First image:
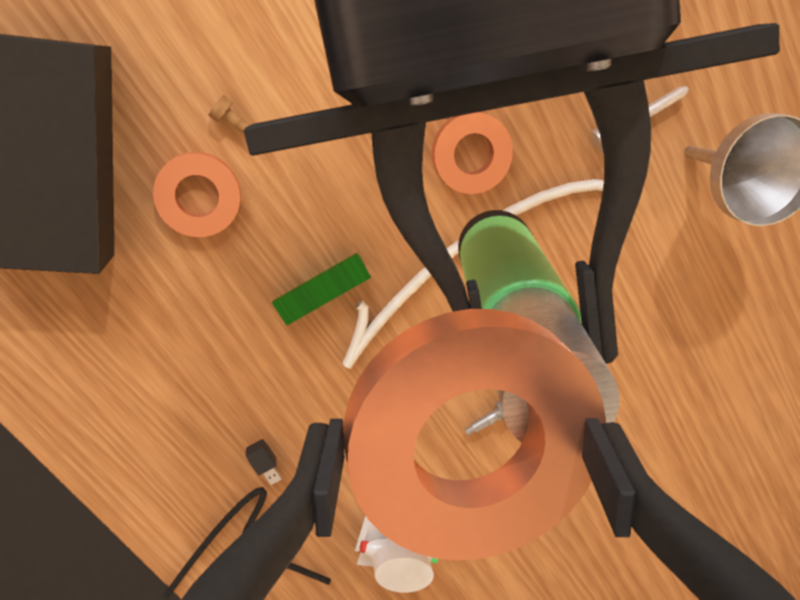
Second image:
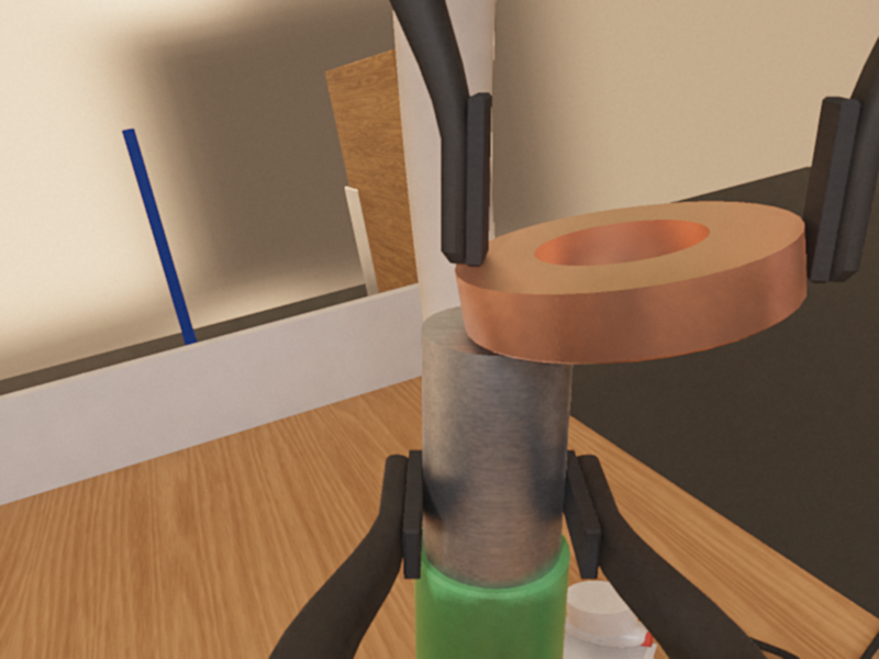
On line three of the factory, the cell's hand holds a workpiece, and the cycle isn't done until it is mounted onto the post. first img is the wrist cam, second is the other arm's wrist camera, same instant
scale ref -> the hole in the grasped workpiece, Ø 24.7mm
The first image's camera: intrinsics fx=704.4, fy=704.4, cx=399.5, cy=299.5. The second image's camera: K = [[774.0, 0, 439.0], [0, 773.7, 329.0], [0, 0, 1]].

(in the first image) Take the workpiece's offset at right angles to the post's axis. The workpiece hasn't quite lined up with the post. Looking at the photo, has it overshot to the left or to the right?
It has overshot to the left.
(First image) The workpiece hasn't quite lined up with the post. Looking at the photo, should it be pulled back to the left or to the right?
It should be pulled back to the right.
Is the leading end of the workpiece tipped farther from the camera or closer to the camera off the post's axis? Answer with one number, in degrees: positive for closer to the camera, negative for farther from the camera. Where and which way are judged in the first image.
3
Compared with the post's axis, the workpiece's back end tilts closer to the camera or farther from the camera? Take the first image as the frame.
Farther
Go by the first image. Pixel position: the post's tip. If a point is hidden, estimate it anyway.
(560, 403)
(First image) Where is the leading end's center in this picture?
(467, 425)
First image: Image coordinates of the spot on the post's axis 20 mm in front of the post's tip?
(583, 458)
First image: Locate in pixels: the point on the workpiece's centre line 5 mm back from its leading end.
(474, 438)
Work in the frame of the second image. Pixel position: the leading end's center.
(626, 301)
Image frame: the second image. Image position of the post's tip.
(497, 327)
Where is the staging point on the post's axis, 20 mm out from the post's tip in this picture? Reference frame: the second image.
(501, 195)
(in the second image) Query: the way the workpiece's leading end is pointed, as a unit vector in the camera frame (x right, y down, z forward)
[0.18, 0.94, 0.30]
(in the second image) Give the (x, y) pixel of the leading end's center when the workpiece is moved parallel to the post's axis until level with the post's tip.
(623, 329)
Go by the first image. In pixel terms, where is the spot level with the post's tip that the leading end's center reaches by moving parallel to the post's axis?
(466, 414)
